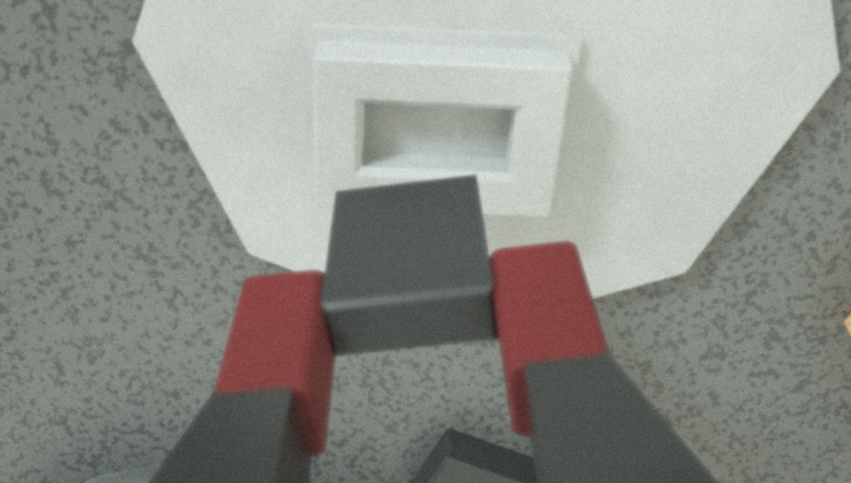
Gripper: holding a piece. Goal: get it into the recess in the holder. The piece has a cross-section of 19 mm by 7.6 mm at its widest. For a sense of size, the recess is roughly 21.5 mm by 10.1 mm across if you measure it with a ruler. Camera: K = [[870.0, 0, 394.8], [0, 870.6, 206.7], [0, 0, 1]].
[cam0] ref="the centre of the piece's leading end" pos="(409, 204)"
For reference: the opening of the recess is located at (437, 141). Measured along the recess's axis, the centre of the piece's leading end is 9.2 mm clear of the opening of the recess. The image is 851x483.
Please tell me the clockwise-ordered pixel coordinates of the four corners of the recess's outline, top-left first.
(362, 105), (516, 112), (509, 176), (361, 169)

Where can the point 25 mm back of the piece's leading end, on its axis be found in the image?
(410, 318)

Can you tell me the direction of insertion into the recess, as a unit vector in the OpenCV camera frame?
[0.03, -0.51, 0.86]

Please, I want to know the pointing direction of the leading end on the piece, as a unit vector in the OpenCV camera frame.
[0.01, -0.51, 0.86]

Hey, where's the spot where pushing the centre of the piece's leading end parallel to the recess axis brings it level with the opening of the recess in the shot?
(410, 172)

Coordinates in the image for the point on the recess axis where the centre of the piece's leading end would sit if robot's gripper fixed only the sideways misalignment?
(438, 172)

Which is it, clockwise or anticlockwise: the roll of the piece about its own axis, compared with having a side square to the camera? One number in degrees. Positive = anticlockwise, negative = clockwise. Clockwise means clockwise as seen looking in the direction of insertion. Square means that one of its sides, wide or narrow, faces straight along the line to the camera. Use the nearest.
+7

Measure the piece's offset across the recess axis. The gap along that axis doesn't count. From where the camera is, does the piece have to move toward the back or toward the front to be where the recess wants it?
front

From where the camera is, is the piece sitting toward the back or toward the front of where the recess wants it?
back

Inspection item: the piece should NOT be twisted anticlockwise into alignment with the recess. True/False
True

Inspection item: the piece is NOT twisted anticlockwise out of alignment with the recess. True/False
False

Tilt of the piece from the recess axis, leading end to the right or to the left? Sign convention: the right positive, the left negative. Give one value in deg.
-1
